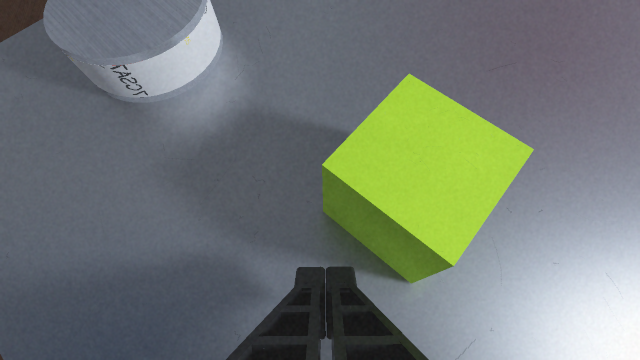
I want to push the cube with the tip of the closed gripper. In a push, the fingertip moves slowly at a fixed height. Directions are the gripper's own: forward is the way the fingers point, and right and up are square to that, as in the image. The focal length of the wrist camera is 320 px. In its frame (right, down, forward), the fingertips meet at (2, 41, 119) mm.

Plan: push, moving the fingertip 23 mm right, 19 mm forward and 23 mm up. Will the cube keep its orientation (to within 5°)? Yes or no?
Yes
